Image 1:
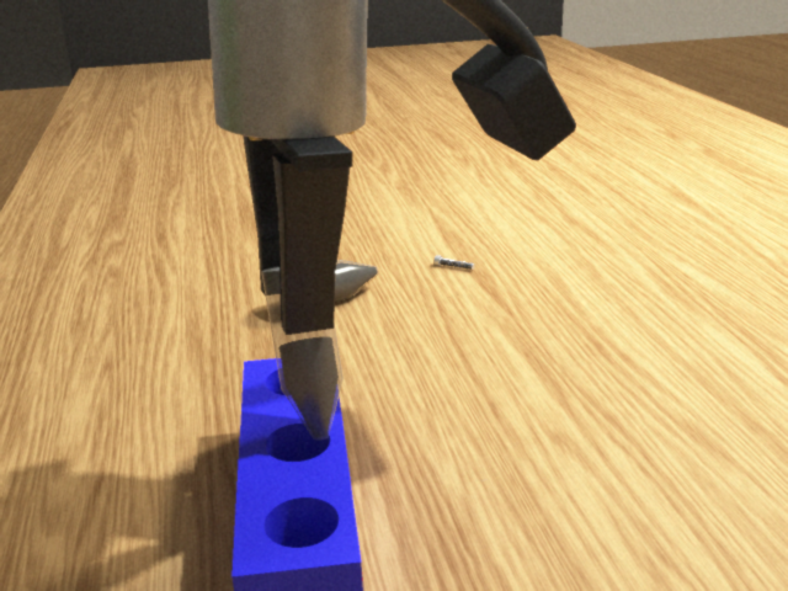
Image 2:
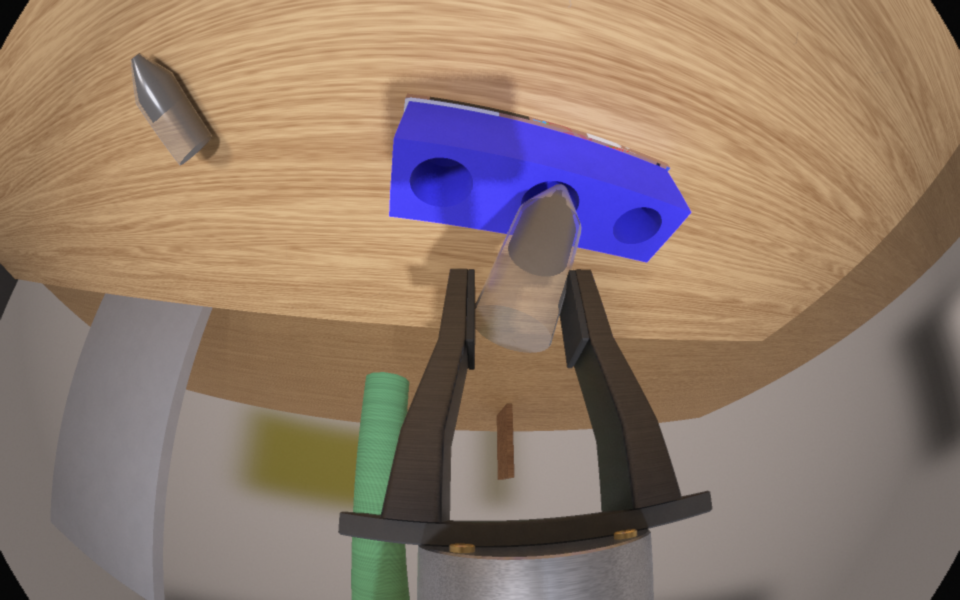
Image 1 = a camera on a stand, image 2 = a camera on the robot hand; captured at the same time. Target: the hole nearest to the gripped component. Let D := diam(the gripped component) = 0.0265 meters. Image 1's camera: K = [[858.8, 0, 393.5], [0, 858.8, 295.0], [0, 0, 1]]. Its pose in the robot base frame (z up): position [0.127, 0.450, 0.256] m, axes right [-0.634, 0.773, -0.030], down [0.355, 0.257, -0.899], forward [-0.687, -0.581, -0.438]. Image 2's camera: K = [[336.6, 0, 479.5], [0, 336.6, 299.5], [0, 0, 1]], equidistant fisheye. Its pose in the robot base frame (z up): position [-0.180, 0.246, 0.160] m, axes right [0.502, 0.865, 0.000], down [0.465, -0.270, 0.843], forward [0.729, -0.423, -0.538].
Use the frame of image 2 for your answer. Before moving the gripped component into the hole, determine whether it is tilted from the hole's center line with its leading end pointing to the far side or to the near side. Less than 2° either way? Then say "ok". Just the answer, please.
far side
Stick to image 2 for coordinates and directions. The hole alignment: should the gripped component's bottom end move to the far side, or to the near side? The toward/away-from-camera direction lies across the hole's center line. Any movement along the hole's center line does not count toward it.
far side
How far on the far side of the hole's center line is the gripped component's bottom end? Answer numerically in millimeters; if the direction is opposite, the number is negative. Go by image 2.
-8.2
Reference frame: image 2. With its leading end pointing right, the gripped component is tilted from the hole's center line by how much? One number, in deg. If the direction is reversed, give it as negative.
19.4
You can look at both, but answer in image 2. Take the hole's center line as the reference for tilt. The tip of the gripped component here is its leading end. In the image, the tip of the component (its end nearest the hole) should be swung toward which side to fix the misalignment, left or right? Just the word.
left
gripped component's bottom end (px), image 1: [321, 437]
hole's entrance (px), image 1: [297, 441]
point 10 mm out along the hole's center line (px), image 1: [295, 422]
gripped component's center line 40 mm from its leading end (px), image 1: [306, 345]
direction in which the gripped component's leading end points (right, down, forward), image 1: [0.15, 0.98, 0.11]
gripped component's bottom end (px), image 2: [559, 190]
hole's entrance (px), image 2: [550, 204]
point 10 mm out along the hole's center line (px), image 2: [553, 218]
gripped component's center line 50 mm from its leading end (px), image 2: [531, 273]
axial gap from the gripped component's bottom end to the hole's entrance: 1.3 mm
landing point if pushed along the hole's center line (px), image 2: [559, 188]
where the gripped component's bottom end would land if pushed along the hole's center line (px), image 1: [321, 440]
